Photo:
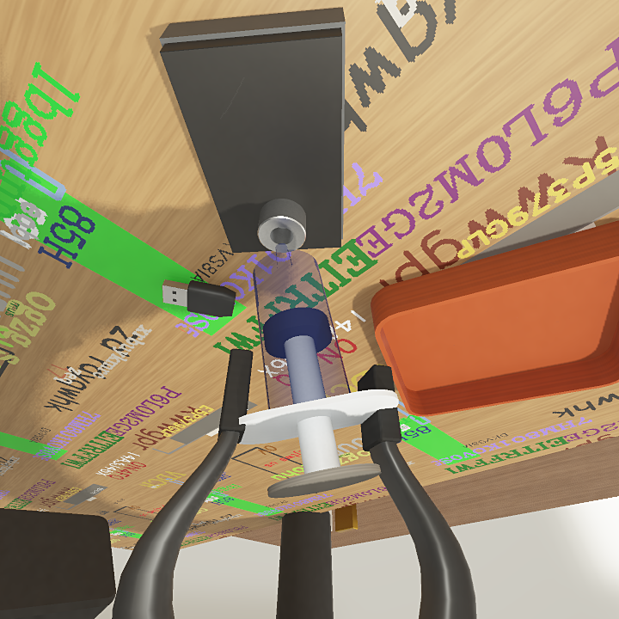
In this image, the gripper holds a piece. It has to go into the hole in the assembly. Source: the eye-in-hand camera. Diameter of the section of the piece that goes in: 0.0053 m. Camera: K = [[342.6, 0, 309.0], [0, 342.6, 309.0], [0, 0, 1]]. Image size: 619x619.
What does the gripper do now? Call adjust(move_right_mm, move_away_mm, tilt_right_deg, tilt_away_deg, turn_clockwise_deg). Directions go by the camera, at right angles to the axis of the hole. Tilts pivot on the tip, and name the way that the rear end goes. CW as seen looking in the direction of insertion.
adjust(-0.1, 0.2, -10, 0, 0)
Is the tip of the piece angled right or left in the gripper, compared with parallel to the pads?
left
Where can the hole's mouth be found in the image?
(281, 236)
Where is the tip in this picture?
(281, 247)
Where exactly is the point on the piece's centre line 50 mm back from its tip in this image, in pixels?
(305, 375)
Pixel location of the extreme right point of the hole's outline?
(293, 237)
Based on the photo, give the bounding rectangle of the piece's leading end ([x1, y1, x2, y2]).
[275, 243, 287, 251]
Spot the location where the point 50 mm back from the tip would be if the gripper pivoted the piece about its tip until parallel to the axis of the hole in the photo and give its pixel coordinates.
(272, 376)
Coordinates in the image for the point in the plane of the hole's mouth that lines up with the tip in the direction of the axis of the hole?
(282, 235)
